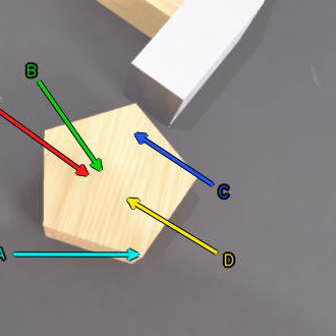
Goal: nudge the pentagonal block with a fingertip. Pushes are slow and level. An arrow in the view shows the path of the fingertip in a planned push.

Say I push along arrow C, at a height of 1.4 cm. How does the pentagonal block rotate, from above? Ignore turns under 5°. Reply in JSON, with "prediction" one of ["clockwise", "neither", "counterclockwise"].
{"prediction": "counterclockwise"}
